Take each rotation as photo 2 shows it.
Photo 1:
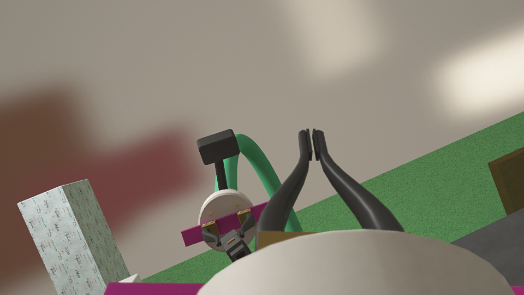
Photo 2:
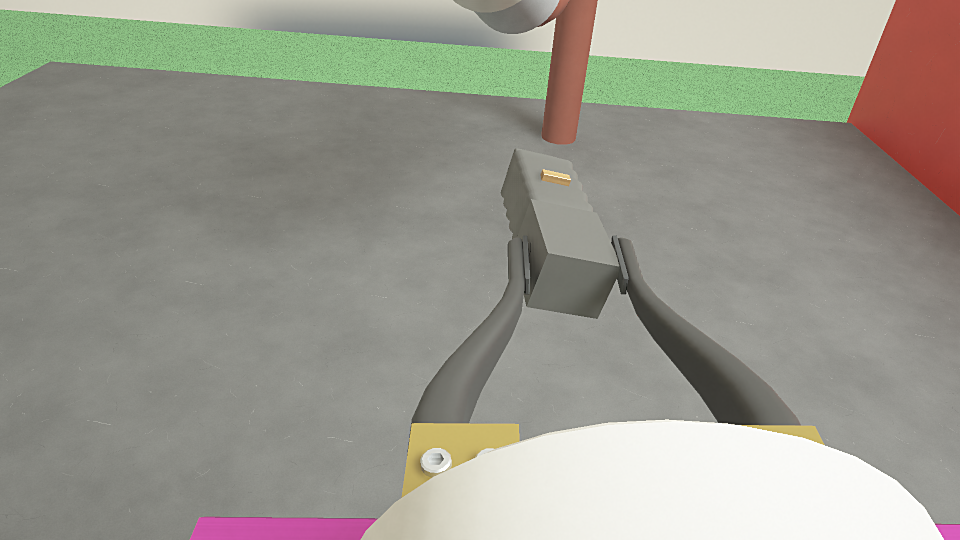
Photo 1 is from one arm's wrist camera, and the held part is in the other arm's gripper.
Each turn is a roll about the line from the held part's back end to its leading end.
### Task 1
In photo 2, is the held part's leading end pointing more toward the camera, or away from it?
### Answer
away
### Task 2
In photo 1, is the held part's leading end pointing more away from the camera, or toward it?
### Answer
toward
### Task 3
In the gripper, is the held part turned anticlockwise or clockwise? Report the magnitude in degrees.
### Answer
clockwise, 17 degrees
